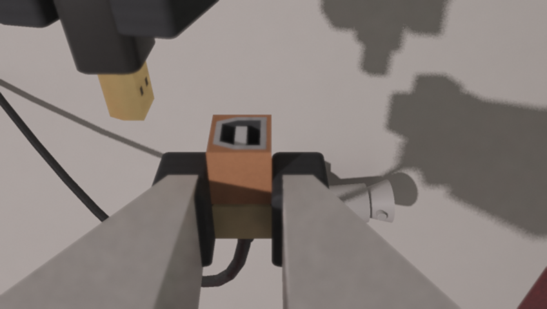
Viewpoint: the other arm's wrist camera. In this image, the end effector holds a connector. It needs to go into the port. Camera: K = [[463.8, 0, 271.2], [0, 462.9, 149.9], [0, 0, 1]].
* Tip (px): (132, 109)
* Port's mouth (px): (240, 132)
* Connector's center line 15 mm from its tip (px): (114, 42)
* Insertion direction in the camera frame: [0.00, 0.79, 0.61]
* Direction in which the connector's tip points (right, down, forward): [0.03, 0.77, 0.63]
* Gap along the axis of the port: 0.3 mm
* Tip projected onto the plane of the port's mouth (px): (132, 111)
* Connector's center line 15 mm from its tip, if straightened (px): (117, 41)
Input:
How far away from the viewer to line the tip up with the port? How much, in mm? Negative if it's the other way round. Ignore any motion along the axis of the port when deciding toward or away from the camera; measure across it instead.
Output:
-12.3
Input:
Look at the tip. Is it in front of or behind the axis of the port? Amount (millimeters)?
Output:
12.3 mm behind
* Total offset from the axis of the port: 23.8 mm
